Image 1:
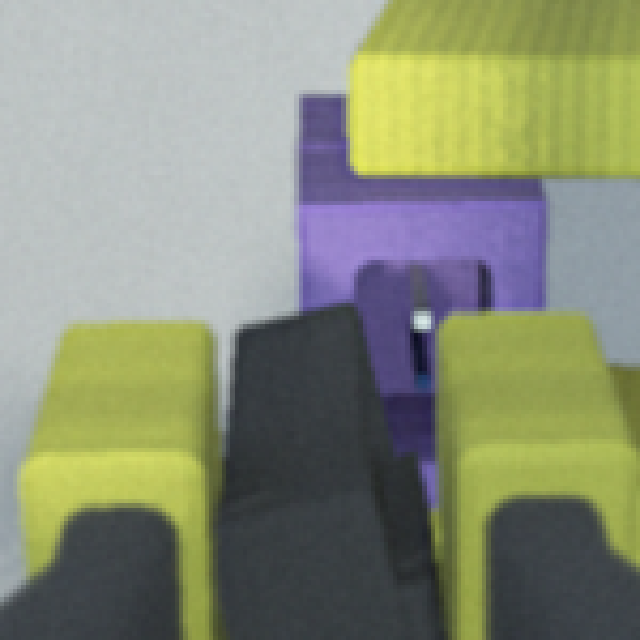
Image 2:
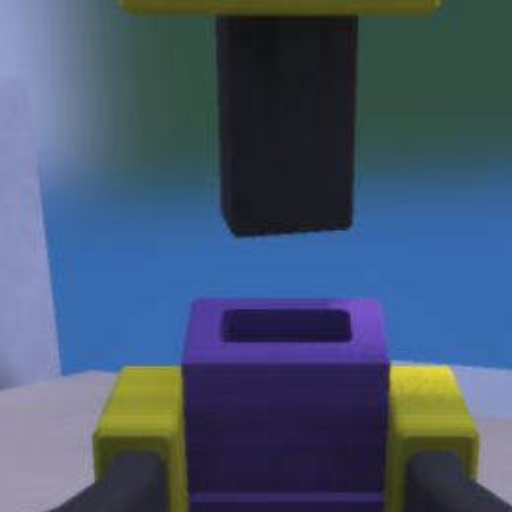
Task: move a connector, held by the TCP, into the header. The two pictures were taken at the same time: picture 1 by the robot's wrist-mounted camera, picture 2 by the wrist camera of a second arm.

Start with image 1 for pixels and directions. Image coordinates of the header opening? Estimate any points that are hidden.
(423, 362)
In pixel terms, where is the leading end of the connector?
(318, 409)
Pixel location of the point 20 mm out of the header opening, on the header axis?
(445, 525)
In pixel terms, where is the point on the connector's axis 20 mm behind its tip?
(320, 591)
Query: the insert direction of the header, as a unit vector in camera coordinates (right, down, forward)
[-0.02, -0.39, 0.92]
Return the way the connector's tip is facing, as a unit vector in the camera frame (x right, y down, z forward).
[-0.02, -0.39, 0.92]
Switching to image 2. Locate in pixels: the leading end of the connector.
(286, 223)
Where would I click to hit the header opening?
(285, 325)
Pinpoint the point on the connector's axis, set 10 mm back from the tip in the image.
(286, 84)
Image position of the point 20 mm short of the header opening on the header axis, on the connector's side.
(285, 40)
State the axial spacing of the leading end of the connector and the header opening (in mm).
6 mm
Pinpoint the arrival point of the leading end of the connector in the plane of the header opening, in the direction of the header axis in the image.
(286, 300)
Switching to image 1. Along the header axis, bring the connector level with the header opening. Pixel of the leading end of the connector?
(318, 364)
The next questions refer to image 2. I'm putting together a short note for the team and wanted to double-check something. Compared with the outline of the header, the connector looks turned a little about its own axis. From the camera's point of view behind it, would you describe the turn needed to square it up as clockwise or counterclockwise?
Clockwise
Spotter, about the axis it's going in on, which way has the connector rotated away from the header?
Counterclockwise
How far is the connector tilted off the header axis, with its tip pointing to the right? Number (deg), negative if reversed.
0
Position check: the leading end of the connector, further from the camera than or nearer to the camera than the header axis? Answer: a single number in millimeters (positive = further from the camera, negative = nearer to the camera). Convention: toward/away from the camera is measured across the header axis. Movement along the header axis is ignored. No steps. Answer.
5
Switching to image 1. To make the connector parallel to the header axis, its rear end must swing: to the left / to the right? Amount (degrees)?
0°
